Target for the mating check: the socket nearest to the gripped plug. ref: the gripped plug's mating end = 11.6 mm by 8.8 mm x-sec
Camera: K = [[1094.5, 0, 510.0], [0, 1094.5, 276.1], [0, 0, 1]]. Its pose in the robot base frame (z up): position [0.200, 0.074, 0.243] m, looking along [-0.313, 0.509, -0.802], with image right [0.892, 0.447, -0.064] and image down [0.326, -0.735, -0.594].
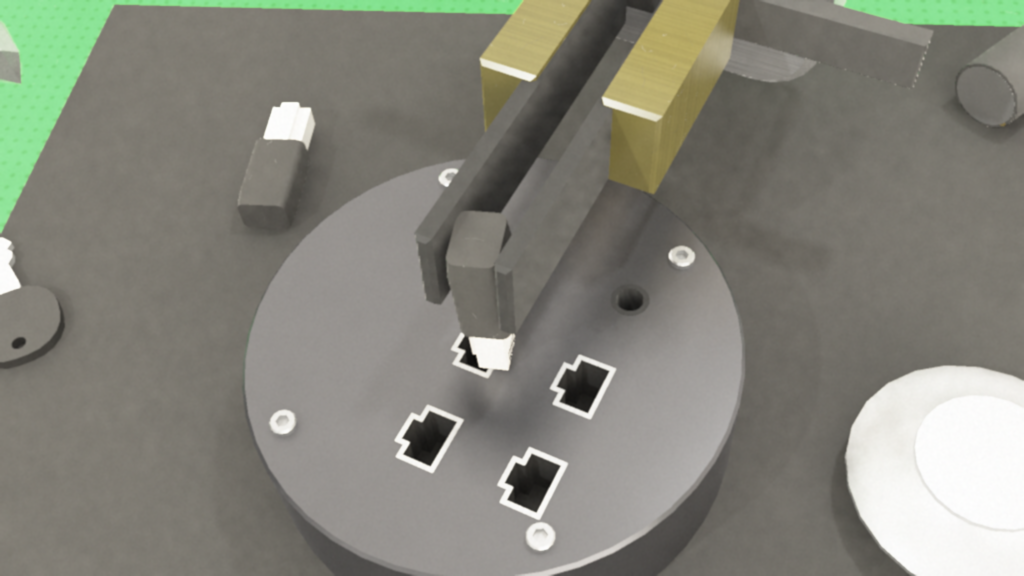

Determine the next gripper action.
Tilt the gripped plug's upper end 2° right, pivoting on its tip. Twist it 16° clockwise, as seen from its upper end. Shift the gripped plug 3 mm left and 1 mm farther from the camera. Then guide it straight in.

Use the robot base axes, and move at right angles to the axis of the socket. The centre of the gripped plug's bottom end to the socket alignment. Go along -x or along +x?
-x

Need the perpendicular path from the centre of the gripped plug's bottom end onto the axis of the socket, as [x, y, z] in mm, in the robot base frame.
[-3.2, -1.1, 0.0]

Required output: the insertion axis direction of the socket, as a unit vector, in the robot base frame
[0.00, 0.00, -1.00]

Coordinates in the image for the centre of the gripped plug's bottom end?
[498, 347]

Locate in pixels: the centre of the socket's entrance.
[484, 347]

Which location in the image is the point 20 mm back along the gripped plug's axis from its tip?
[488, 298]

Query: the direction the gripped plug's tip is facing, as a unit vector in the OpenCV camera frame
[0.10, 0.59, 0.80]

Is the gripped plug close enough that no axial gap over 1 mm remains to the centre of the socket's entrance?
Yes

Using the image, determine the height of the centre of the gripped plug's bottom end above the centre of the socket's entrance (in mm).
0

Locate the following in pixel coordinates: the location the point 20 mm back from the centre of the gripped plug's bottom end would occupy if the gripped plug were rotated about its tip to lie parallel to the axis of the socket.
[491, 297]

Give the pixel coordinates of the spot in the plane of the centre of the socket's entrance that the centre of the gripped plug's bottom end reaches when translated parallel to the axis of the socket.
[498, 348]
